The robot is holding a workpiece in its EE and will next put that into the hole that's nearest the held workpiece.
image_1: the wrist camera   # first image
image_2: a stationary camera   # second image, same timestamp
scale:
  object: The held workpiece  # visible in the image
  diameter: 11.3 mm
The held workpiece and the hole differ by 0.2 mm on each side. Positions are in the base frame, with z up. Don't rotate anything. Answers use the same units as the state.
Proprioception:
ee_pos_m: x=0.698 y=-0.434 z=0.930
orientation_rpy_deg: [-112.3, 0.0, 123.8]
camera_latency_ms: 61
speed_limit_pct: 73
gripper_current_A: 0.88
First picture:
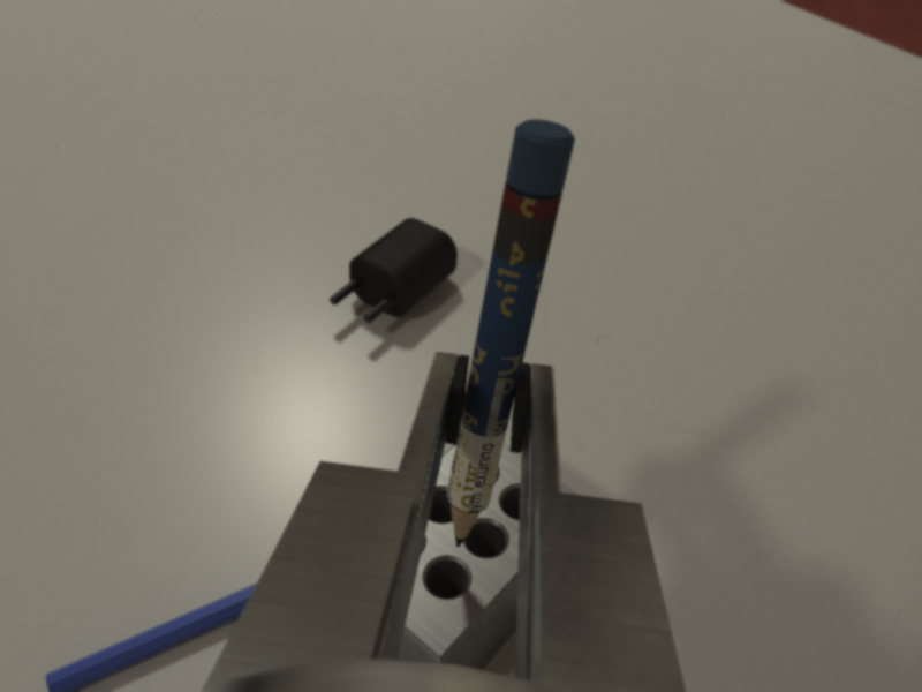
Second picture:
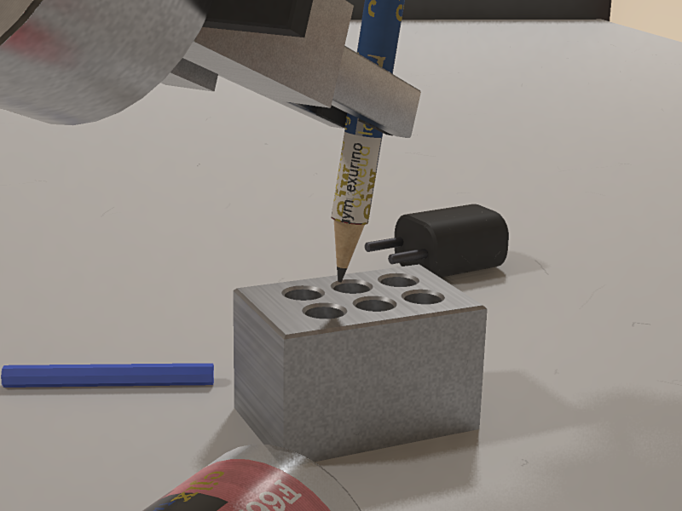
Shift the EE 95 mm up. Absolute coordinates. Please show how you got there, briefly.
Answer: Now at x=0.698 y=-0.434 z=0.930
Move by x=0.000 y=0.000 z=0.095
x: 0.698 + 0.000 = 0.698
y: -0.434 + 0.000 = -0.434
z: 0.930 + 0.095 = 1.025
=> x=0.698 y=-0.434 z=1.025
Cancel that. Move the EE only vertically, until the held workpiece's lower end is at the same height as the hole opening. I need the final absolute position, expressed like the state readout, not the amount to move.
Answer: x=0.698 y=-0.434 z=0.922
